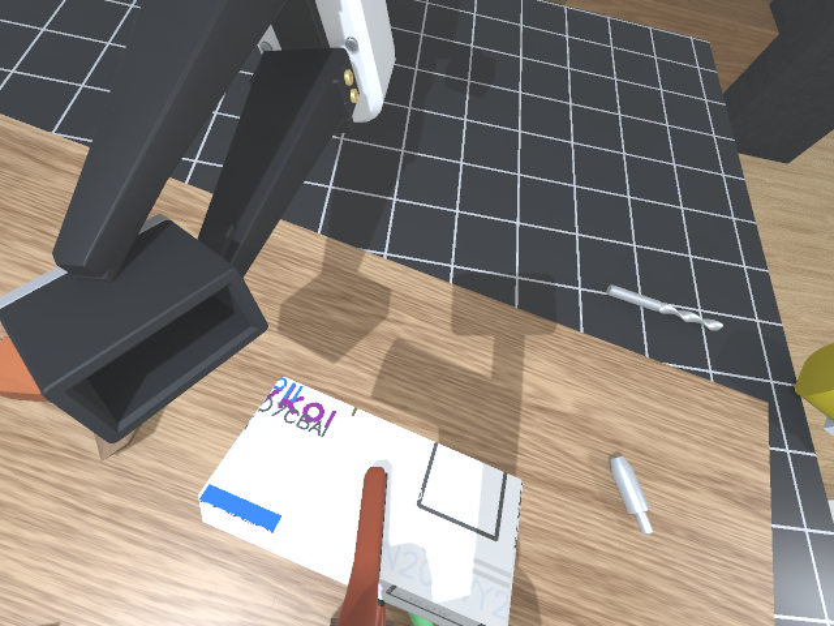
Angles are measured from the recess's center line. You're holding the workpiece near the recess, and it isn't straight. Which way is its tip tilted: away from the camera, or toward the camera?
toward
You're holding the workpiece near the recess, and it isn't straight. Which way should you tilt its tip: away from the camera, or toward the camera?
away
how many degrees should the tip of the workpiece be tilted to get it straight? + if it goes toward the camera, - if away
-21.9°
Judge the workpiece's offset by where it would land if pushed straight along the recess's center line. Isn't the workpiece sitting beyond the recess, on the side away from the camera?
Yes
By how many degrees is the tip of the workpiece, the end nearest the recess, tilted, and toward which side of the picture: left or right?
21.1° to the left
